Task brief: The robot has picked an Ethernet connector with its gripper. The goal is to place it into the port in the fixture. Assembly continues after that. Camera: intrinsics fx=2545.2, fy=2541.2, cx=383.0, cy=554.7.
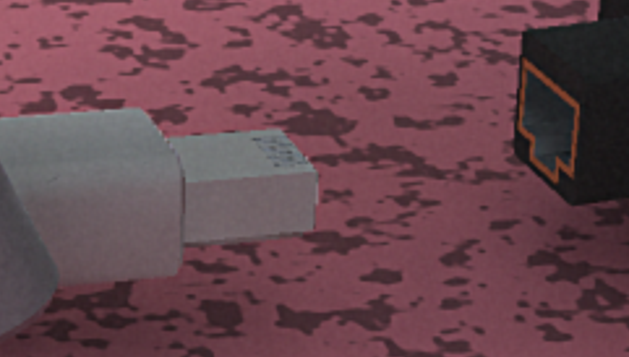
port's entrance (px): (548, 117)
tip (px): (298, 178)
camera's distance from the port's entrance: 28.2 cm
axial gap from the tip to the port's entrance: 30.2 mm
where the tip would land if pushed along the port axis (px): (556, 142)
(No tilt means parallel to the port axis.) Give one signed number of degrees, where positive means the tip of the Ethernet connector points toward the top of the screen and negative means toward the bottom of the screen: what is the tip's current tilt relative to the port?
-3
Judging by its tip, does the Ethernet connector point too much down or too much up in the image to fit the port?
down
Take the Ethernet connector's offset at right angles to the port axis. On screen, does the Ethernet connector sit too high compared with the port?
No
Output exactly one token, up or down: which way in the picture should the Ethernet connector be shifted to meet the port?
up
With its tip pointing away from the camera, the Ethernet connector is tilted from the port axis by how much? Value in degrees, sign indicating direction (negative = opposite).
-1
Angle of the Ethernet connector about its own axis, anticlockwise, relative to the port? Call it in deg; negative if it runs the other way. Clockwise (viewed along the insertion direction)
1
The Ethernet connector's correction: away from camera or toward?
Away from the camera.
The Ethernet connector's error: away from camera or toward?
Toward the camera.
